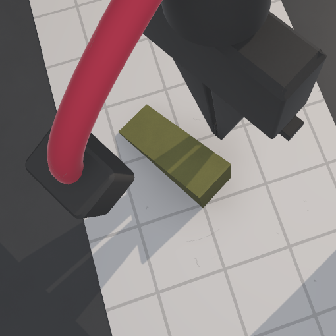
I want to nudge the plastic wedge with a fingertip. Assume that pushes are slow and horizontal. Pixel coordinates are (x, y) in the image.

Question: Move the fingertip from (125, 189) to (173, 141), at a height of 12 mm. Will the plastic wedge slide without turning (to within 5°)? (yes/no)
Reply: no
